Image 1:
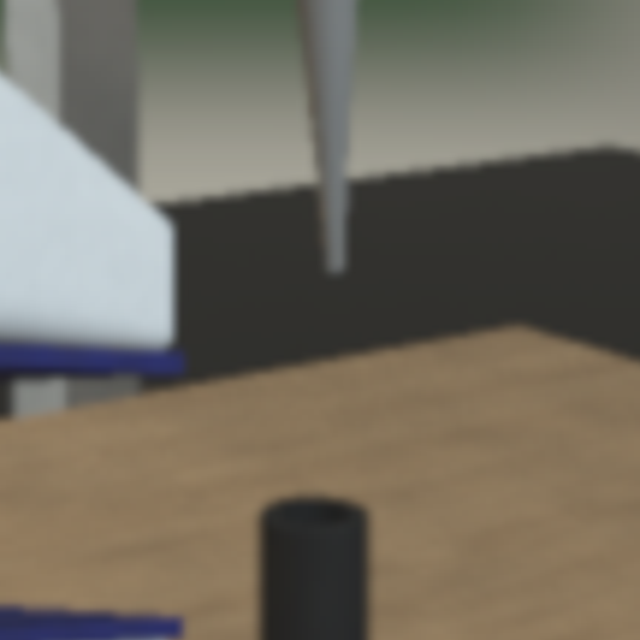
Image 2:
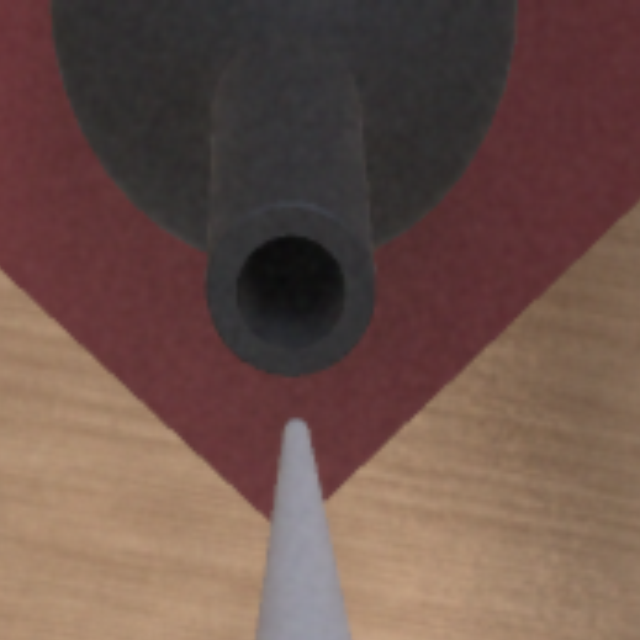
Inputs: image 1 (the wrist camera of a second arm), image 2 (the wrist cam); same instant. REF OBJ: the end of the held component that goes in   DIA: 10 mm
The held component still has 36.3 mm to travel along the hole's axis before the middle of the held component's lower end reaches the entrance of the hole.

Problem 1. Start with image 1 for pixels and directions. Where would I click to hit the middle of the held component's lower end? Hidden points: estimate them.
(334, 271)
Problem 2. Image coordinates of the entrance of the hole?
(315, 512)
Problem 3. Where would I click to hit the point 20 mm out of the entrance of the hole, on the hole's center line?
(316, 379)
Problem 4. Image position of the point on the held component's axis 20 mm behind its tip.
(330, 128)
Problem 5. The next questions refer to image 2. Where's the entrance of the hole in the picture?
(291, 293)
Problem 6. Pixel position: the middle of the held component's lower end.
(296, 431)
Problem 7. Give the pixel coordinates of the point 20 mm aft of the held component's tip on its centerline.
(300, 560)
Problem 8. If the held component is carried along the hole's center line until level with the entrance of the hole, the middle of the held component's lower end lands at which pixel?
(291, 259)
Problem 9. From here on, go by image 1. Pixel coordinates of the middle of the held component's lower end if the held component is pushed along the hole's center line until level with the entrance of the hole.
(330, 517)
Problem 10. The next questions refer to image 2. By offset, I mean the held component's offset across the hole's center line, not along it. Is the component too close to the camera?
Yes.
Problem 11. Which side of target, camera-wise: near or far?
Near.
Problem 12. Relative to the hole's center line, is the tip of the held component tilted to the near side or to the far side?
near side
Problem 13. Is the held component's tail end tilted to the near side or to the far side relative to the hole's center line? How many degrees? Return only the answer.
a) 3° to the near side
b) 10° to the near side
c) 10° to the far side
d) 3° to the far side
d
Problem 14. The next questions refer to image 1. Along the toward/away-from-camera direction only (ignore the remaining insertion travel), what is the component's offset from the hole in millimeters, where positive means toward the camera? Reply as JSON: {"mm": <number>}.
{"mm": 2.1}
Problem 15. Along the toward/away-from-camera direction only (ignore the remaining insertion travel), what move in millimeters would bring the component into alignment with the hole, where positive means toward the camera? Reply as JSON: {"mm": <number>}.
{"mm": -2.1}
